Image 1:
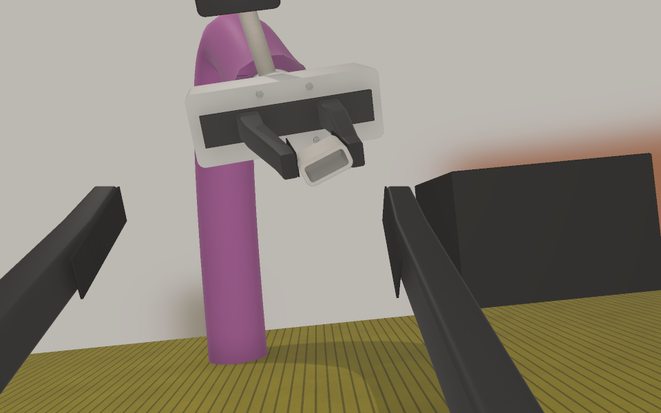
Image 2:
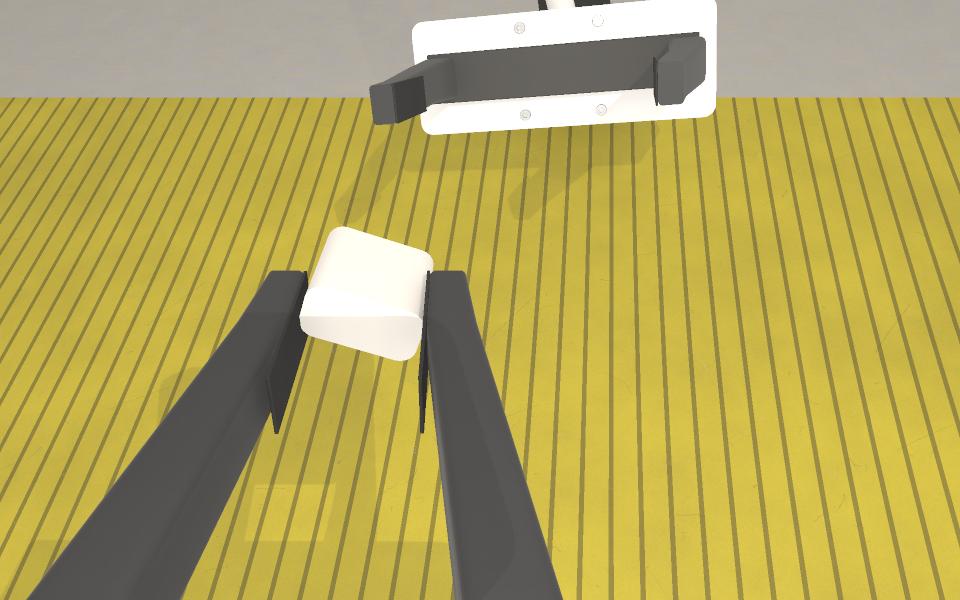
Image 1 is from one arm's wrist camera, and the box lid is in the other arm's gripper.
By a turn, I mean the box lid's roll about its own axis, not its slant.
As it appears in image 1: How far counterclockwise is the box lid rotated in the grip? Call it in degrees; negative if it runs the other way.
18.6

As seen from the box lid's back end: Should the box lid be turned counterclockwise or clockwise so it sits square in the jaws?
Counterclockwise

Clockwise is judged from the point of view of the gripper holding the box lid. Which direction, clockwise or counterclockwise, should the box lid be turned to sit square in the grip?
Counterclockwise

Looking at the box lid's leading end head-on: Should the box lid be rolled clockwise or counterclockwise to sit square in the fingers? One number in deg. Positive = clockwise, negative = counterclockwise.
18.6
